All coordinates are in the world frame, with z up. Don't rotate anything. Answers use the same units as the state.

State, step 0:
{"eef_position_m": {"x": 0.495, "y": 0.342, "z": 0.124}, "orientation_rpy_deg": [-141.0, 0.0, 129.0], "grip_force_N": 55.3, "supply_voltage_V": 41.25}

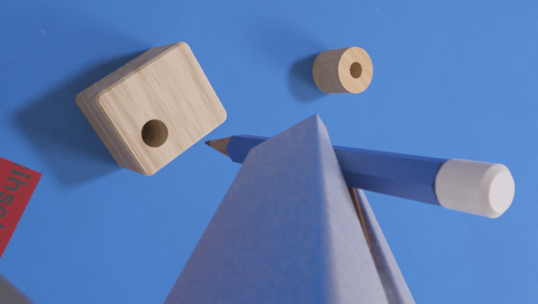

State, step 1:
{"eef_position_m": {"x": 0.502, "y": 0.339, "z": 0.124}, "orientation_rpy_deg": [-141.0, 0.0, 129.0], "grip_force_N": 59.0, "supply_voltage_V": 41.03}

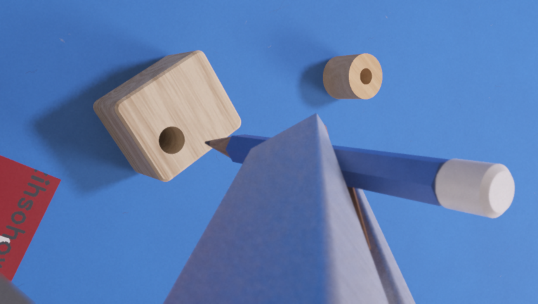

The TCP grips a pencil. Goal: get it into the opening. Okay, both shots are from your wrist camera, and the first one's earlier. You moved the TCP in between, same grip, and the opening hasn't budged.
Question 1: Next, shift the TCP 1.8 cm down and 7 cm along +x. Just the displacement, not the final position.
{"x": 0.070, "y": 0.000, "z": -0.018}
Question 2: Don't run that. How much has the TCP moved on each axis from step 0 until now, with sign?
{"x": 0.007, "y": -0.003, "z": 0.000}
